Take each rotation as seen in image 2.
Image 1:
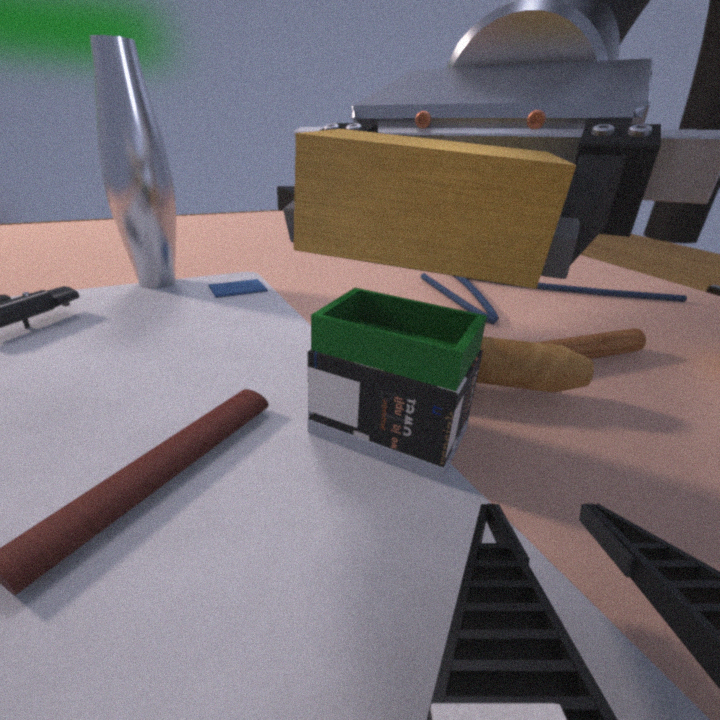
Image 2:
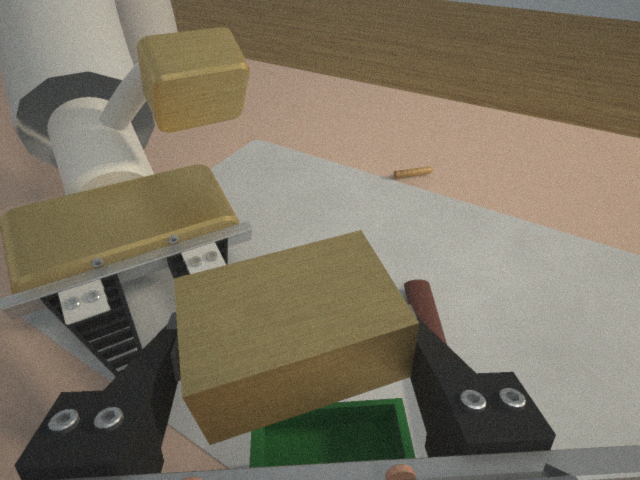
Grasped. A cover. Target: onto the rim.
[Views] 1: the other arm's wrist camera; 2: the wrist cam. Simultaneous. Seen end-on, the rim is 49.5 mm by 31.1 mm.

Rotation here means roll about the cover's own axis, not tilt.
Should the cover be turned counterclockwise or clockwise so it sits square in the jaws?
clockwise
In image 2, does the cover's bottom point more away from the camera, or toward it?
away
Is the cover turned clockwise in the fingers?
no
